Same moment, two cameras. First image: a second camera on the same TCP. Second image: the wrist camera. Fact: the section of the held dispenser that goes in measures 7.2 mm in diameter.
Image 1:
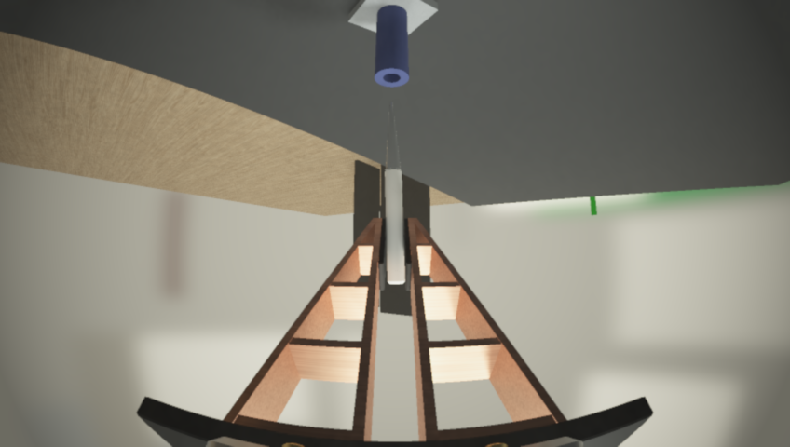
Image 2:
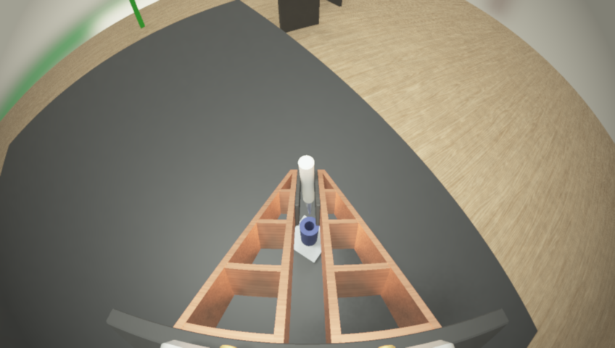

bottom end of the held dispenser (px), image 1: (391, 103)
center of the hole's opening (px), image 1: (391, 78)
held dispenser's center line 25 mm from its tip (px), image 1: (392, 147)
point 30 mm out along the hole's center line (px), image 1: (391, 131)
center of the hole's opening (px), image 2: (309, 226)
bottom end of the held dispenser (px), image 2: (309, 213)
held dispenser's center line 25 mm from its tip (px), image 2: (309, 203)
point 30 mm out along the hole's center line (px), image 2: (309, 214)
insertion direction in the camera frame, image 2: [0.00, 0.48, 0.88]
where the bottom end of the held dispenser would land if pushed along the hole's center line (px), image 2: (309, 217)
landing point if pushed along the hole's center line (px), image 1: (391, 85)
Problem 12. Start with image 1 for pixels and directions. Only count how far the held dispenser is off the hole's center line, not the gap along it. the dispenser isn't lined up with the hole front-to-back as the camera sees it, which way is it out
back, away from the camera
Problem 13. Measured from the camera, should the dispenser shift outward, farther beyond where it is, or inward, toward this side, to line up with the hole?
Inward
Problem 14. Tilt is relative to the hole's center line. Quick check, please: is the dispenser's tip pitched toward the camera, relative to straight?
No
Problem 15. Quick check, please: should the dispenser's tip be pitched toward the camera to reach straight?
Yes
